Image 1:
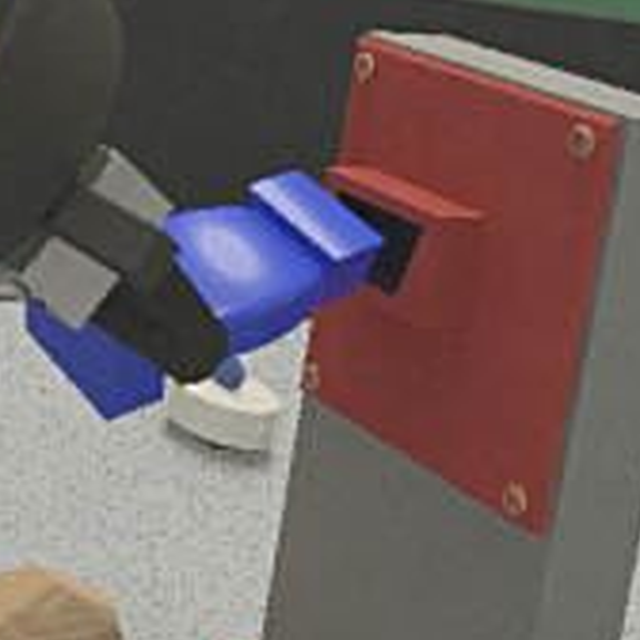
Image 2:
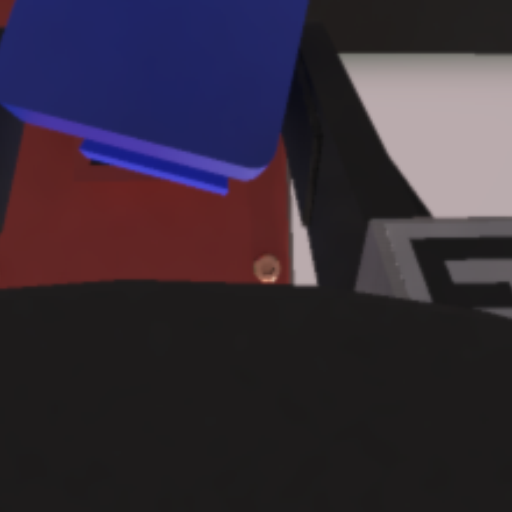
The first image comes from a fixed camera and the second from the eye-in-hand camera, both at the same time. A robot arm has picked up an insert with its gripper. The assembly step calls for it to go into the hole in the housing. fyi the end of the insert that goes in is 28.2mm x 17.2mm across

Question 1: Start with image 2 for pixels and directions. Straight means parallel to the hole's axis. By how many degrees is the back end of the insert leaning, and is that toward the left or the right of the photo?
2°, toward the left.
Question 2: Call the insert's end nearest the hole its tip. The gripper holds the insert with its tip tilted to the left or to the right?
The tip is tilted to the right.
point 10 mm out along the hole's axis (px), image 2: x=155, y=128
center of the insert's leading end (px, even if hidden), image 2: x=166, y=134
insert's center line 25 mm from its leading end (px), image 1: x=244, y=269
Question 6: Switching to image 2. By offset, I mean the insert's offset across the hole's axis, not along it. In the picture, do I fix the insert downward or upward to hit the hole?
Fix it upward in the picture.
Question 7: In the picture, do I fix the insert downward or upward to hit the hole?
Fix it upward in the picture.
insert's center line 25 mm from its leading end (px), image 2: x=162, y=111
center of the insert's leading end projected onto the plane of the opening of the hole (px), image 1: x=366, y=235
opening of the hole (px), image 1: x=372, y=245
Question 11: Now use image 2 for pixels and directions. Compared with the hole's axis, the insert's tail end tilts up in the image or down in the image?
up
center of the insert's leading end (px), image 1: x=336, y=235
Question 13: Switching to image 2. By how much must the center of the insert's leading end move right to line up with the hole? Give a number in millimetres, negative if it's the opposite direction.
-2
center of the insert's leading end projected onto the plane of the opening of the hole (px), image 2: x=166, y=129
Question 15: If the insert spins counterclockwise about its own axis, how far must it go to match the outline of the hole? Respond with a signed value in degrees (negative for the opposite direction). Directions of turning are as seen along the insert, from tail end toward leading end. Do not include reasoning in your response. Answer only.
16
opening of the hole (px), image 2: x=155, y=122
